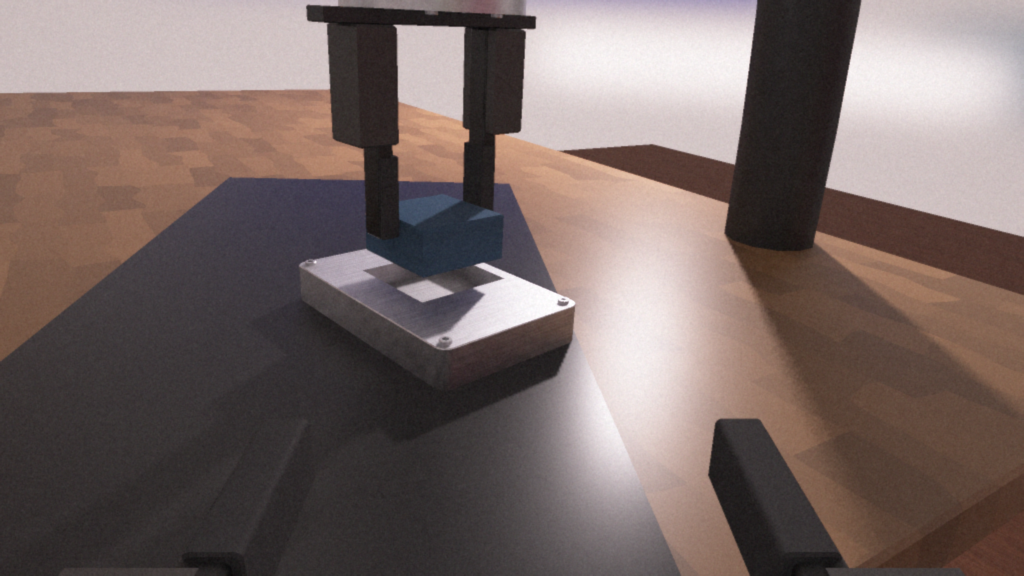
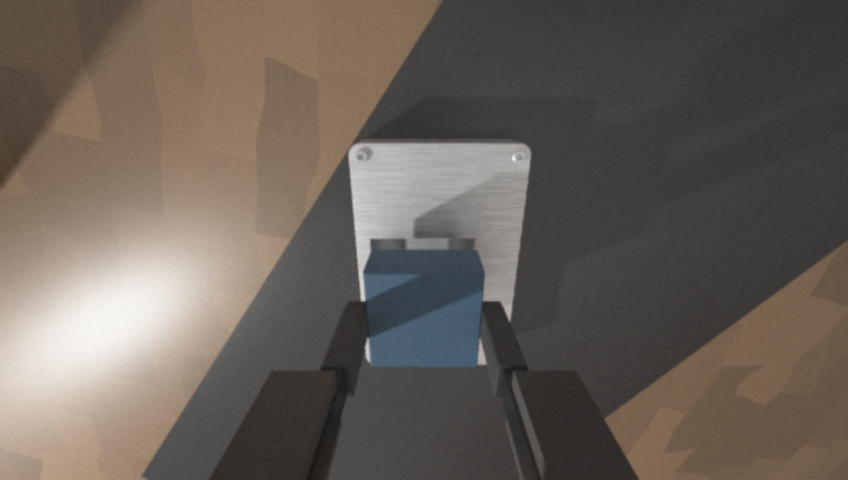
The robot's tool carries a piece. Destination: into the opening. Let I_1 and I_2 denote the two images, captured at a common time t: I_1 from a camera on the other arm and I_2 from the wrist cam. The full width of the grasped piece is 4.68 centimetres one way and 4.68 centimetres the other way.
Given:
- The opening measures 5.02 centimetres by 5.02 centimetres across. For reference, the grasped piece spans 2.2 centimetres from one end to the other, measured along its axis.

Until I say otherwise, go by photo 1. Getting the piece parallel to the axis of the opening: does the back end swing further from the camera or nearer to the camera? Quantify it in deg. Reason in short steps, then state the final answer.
If it were straight, the piece would be seen about 71° from end-on
It's seen about 71° from end-on
Its back end leans 71 - 71 = 0°
Final answer: 0 degrees
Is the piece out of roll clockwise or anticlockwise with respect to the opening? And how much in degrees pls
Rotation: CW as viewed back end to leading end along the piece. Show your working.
Across its leading end, its midline runs from [394, 263] to [470, 246]
Matched to the opening, that would run from [394, 263] to [470, 246]
So it's rolled about 0°
Final answer: 0 degrees
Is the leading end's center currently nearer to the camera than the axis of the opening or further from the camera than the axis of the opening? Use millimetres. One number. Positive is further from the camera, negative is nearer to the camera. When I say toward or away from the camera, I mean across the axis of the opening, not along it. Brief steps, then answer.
Photo 1: leading end at [433, 254], opening at [433, 274]
Photo 2: leading end at [424, 294], opening at [422, 284]
Let g be the gap along the axis, d the offset away from photo 1's camera, and s the offset to the right in photo 1
s ≈ 0.0 mm
In photo 1 it looks 9.6 mm out along the axis: 0.94 g + 0.35 d = 9.6
In photo 2 it looks 0.9 mm across the axis (right is positive): -0.59 d - 0.81 s = 0.9
Solving: g = 10.8 mm, d = -1.5 mm
Final answer: -1.5
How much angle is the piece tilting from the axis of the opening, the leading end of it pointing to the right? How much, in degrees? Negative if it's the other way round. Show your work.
Leading end at [433, 254]
20 mm back along its center line: [434, 214]
If it were straight, that would be at [434, 214]
The difference has a component of 0.2 px to the right
At about 2.12 px/mm, that's 0.2 / 2.12 = 0.1 mm
Its back end leans asin(0.1 / 20) = 0° that way
Final answer: 0
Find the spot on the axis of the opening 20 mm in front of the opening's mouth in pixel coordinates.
[434, 235]
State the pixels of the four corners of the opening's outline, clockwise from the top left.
[362, 270], [443, 251], [505, 278], [422, 302]
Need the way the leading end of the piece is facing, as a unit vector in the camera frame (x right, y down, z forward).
[-0.05, 0.93, 0.37]
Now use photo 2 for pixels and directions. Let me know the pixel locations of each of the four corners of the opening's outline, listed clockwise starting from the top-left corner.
[369, 238], [475, 238], [469, 325], [375, 325]
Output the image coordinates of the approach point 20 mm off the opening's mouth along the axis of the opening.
[422, 307]
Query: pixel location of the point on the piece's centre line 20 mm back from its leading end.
[423, 320]
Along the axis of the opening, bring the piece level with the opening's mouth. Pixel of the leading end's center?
[424, 282]
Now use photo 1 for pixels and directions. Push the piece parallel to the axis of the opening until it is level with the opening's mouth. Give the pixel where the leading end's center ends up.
[433, 275]
